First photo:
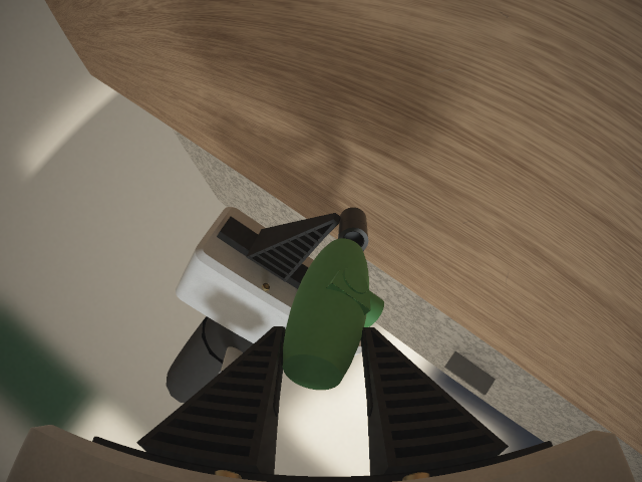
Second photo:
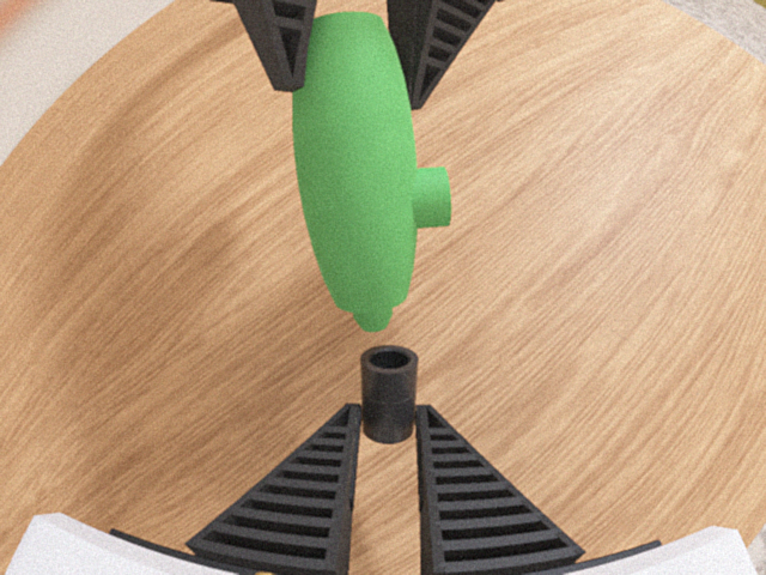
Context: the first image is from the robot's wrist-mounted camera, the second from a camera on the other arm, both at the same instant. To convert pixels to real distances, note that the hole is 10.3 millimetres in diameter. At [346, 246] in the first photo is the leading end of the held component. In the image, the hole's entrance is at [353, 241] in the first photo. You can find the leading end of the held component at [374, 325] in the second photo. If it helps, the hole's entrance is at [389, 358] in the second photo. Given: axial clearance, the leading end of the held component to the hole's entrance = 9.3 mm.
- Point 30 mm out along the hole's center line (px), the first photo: [353, 277]
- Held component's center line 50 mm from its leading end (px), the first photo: [326, 321]
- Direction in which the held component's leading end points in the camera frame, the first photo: [0.20, -0.50, 0.84]
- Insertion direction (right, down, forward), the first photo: [0.09, -0.51, 0.85]
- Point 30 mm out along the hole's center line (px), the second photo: [391, 245]
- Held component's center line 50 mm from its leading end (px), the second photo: [351, 120]
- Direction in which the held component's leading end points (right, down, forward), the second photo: [0.09, 0.92, 0.38]
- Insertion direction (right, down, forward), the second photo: [-0.01, 0.95, 0.32]
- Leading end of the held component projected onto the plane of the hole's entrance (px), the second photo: [374, 357]
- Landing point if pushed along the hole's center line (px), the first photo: [347, 236]
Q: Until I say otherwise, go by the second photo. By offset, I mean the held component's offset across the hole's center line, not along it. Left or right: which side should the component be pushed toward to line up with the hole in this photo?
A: right
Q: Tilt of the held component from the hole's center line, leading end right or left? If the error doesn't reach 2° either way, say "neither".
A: Right
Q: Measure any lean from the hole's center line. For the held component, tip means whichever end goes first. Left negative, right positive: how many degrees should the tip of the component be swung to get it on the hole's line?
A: -5.8°
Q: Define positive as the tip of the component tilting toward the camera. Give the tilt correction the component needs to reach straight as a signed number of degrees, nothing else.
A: 3.7
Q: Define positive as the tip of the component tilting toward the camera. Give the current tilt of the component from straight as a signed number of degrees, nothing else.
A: -3.7
